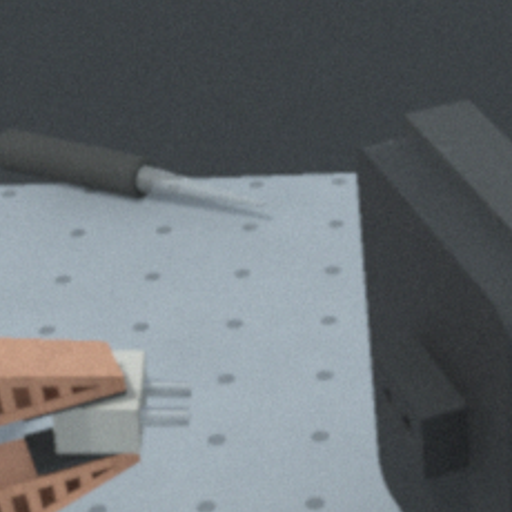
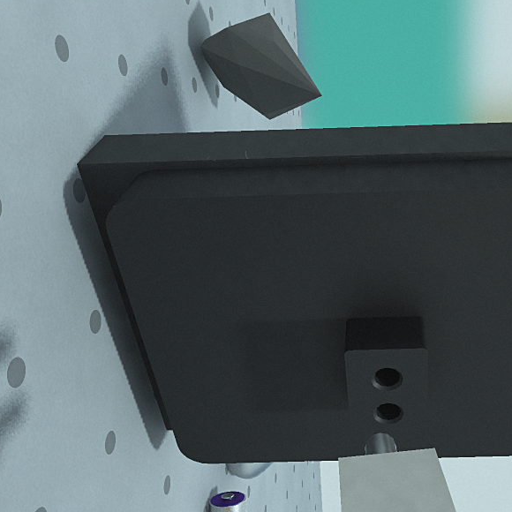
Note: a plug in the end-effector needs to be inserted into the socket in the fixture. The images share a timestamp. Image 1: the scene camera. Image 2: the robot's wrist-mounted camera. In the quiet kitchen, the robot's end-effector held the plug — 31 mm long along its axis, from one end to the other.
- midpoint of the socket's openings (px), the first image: [397, 414]
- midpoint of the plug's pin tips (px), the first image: [190, 401]
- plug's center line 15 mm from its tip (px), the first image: [128, 401]
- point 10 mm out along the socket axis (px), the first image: [358, 425]
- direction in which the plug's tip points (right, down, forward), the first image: [0.99, 0.00, 0.11]
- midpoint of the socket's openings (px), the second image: [387, 397]
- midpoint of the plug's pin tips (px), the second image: [382, 480]
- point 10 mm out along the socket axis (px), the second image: [388, 429]
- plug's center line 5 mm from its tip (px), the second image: [385, 501]
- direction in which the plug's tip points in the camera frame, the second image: [-0.10, -0.24, 0.97]
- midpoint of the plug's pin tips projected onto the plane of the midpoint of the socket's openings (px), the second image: [380, 306]
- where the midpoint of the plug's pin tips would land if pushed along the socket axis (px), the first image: [355, 356]

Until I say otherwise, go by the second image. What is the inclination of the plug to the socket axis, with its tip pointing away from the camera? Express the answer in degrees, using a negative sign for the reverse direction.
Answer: 19

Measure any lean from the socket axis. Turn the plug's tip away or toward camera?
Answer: toward

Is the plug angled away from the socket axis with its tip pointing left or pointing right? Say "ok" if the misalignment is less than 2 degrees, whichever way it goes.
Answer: left

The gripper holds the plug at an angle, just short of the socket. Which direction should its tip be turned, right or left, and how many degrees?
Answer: Right, 6 degrees

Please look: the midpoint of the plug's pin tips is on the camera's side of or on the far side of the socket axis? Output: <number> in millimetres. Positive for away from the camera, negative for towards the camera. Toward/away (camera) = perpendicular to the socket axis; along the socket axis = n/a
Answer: -28.2

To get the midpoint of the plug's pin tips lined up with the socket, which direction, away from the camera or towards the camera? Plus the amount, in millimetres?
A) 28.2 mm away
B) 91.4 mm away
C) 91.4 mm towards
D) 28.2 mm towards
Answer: A

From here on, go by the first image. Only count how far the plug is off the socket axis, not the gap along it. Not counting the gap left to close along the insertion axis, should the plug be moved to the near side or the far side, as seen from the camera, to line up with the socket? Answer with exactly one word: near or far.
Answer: near

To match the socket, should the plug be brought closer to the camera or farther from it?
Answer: Closer
